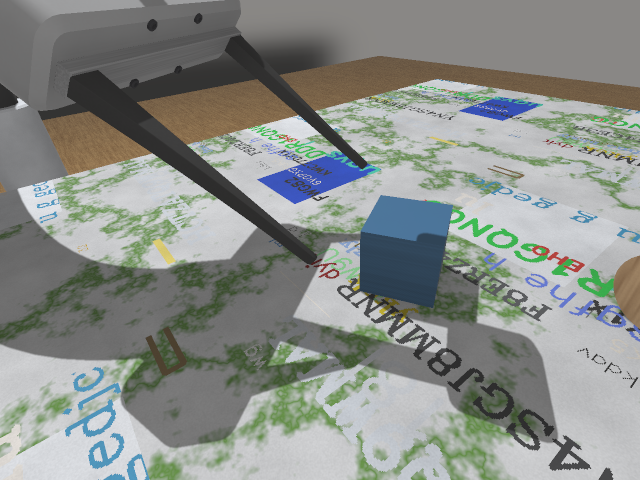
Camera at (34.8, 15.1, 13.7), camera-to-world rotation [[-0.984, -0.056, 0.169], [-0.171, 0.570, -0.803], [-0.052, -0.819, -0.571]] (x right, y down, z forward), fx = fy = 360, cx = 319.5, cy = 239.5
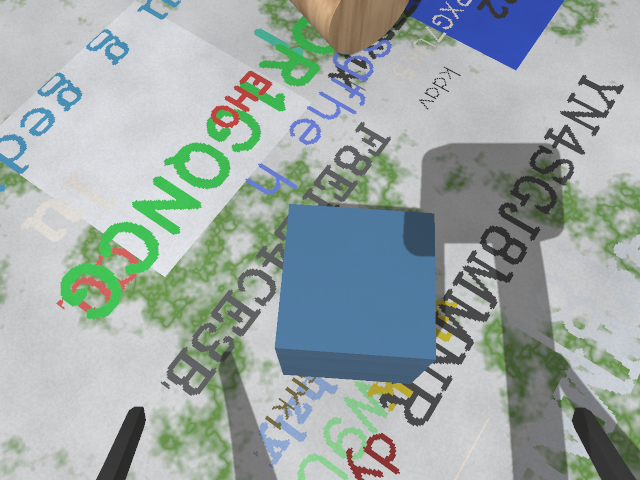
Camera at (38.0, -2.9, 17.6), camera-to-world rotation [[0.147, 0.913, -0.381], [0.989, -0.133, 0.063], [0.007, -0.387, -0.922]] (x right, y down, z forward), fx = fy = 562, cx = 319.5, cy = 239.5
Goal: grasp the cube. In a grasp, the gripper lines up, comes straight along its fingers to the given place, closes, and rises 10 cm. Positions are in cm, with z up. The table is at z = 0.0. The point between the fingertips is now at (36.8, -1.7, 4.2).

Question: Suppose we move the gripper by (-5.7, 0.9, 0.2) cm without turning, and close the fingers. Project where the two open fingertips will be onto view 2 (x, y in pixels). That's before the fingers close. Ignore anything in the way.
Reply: (169, 185) and (538, 186)

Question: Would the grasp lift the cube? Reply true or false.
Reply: false

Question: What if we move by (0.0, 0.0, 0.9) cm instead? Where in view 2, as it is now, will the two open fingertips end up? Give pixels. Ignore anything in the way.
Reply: (133, 409) and (591, 410)

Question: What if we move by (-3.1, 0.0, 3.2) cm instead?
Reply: (94, 234) and (592, 236)

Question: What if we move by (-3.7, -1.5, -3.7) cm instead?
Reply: (125, 309) and (438, 310)

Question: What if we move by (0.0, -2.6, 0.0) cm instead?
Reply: (30, 430) and (465, 431)

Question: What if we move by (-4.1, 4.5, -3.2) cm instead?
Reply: (314, 266) and (625, 267)
